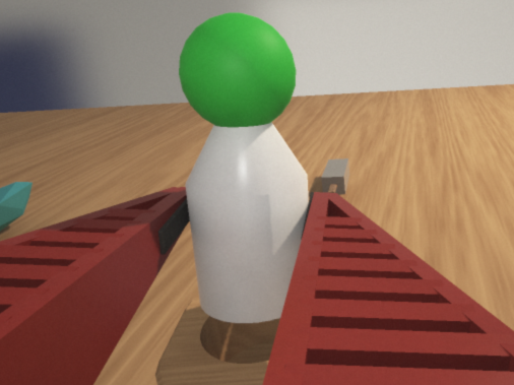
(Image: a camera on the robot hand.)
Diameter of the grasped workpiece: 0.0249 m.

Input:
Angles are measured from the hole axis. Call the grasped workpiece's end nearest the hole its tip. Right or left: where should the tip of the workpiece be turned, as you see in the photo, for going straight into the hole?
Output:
right
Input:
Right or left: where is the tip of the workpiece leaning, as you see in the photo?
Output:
left
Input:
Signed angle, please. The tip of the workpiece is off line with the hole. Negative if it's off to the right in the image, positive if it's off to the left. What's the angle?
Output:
4°
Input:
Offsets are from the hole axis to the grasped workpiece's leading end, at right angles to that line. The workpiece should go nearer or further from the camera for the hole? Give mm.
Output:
Nearer, 2.6 mm.
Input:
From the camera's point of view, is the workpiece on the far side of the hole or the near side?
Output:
The far side
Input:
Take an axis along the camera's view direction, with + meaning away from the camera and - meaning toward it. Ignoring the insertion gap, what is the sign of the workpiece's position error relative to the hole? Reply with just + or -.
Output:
+
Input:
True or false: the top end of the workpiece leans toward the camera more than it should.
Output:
False
